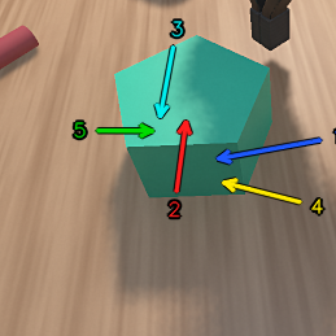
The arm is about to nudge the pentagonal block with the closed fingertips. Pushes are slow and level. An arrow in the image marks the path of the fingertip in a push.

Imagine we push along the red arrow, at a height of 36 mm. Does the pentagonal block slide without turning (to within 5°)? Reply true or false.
true
